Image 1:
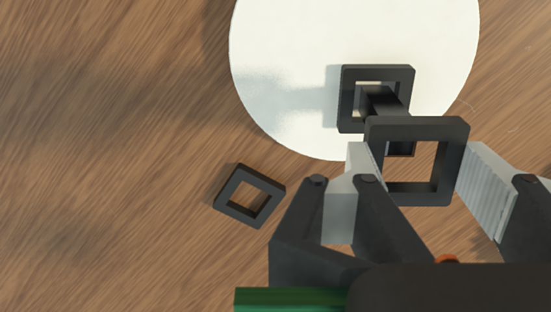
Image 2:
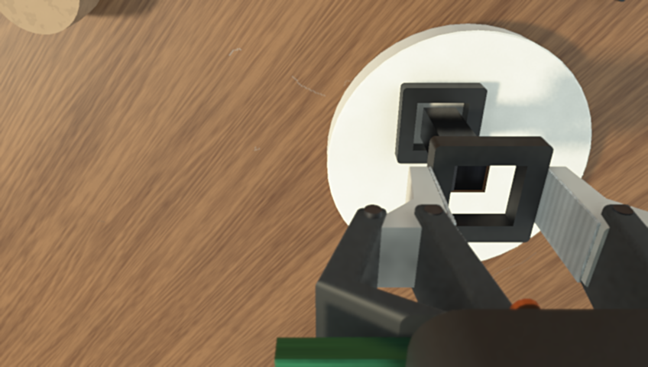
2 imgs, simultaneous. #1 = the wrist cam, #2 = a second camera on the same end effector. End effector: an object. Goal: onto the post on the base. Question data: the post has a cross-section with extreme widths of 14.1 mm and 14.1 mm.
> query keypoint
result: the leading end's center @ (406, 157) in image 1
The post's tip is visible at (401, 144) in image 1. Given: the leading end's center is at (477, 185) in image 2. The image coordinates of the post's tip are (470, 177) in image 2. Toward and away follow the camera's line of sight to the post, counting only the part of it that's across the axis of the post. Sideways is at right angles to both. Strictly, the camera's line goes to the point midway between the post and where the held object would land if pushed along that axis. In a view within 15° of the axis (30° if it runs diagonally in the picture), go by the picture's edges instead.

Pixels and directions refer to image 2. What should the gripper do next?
It's lined up and straight, so guide it straight on.
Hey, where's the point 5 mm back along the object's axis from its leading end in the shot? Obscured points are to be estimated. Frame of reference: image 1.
(410, 164)
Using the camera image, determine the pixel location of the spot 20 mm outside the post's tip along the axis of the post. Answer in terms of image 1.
(417, 170)
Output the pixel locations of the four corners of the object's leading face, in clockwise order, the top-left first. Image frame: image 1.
(365, 115), (462, 115), (442, 195), (356, 195)
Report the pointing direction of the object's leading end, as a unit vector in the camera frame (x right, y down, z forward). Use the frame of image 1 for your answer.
[0.00, -0.49, 0.87]
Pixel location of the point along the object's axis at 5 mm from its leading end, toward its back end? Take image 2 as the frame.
(482, 192)
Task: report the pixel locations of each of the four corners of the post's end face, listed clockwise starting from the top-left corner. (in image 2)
(457, 164), (487, 164), (482, 190), (453, 190)
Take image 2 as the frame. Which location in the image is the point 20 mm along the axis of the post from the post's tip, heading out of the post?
(488, 208)
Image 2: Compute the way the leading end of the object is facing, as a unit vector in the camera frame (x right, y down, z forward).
[0.00, -0.49, 0.87]
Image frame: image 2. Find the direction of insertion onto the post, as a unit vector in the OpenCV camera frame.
[0.00, -0.49, 0.87]
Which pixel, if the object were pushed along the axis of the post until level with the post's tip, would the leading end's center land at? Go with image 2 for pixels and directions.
(471, 173)
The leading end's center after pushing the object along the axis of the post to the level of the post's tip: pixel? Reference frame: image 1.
(400, 147)
